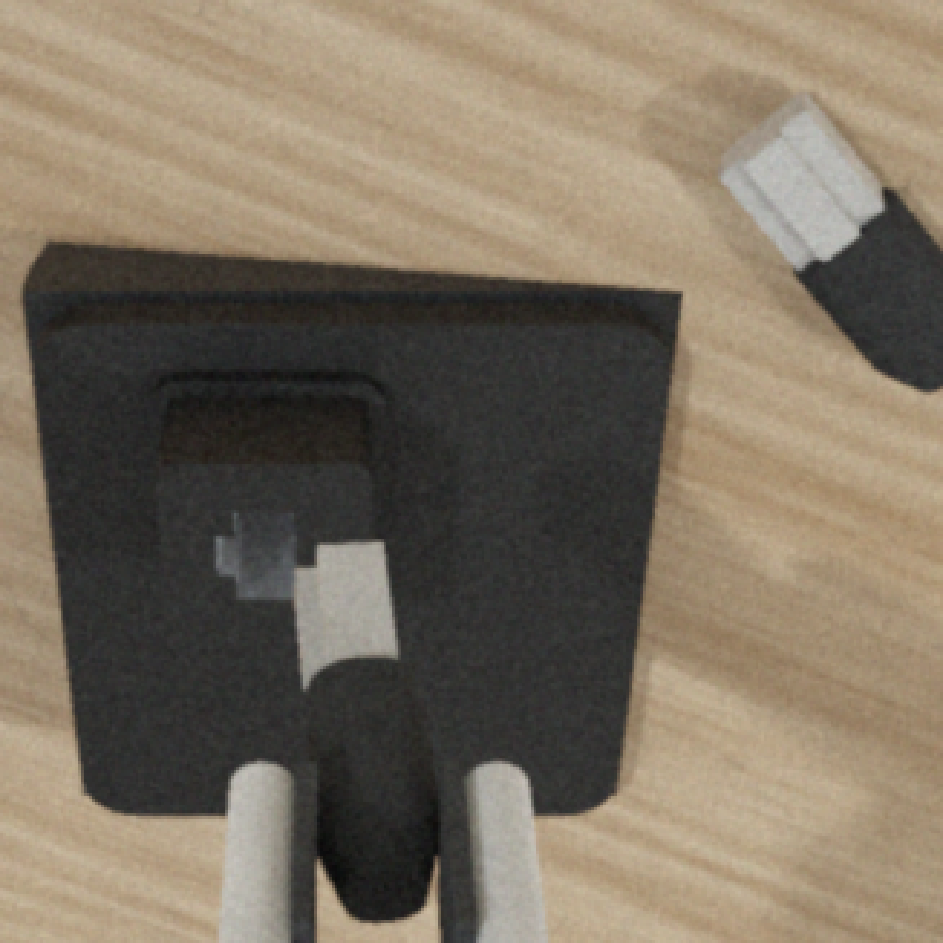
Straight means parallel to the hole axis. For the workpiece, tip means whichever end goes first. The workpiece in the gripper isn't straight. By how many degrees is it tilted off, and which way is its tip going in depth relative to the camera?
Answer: 15°, tip toward the camera
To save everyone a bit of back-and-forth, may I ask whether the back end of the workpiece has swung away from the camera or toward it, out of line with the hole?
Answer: Away
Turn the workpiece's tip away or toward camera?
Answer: away
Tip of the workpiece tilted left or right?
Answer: Left
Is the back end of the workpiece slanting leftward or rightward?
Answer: It slants rightward.
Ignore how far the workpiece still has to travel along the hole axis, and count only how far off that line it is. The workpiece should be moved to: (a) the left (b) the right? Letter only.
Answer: a
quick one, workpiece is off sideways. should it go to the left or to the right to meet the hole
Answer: to the left
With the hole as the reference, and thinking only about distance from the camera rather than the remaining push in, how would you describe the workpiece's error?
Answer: Closer to the camera than the target
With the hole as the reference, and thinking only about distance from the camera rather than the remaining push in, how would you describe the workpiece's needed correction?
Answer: Further from the camera
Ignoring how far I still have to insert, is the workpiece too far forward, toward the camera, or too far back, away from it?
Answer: It's too far forward.
